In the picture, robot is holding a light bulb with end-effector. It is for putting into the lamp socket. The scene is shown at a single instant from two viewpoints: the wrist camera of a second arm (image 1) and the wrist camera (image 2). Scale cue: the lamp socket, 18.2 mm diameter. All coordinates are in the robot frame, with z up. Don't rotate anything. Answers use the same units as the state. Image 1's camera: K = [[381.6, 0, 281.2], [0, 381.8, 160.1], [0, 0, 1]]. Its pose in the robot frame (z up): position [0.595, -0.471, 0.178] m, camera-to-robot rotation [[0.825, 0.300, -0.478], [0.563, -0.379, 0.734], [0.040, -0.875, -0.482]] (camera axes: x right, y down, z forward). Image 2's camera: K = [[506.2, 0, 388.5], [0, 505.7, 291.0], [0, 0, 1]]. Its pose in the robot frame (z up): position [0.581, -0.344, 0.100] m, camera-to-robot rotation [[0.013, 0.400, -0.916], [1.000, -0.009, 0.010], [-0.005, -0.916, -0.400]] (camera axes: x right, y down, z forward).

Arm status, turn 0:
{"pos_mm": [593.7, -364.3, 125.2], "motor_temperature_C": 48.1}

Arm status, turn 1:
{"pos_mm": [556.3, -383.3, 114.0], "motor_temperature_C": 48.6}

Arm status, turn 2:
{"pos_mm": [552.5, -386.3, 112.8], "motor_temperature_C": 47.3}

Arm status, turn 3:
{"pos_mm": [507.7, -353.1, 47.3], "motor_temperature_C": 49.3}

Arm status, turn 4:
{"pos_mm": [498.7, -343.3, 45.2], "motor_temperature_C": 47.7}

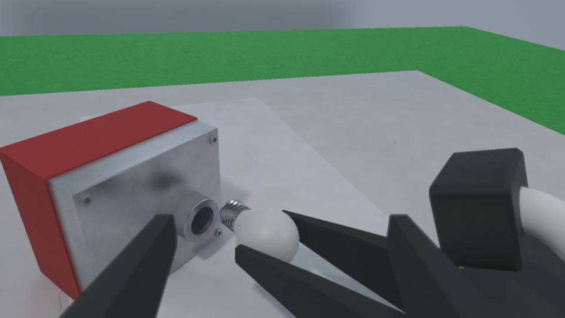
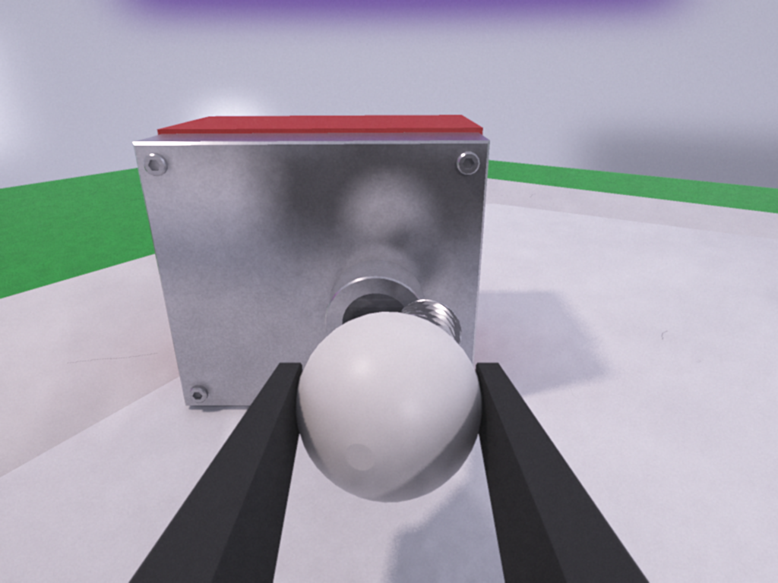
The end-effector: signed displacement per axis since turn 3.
[-9.0, 9.8, -2.1]

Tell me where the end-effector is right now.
[498.7, -343.3, 45.2]

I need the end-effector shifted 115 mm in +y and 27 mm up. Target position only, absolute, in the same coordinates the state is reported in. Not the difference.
[498.7, -228.3, 72.2]

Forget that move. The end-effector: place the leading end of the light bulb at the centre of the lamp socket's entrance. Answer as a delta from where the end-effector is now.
[-9.7, -13.2, -3.3]
